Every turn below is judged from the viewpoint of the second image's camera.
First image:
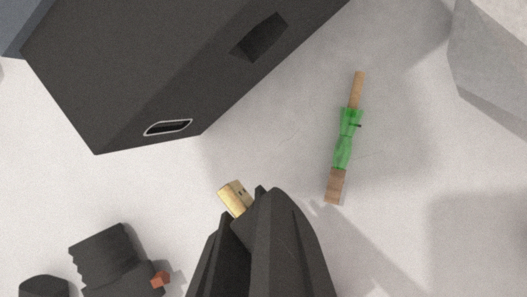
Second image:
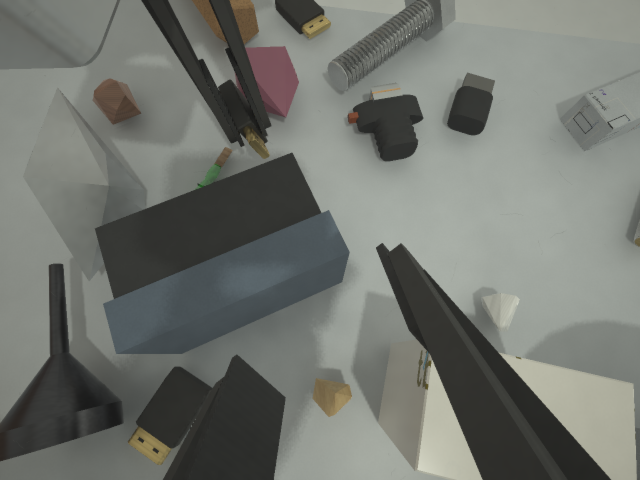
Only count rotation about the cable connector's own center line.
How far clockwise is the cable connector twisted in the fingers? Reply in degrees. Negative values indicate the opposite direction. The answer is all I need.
-11
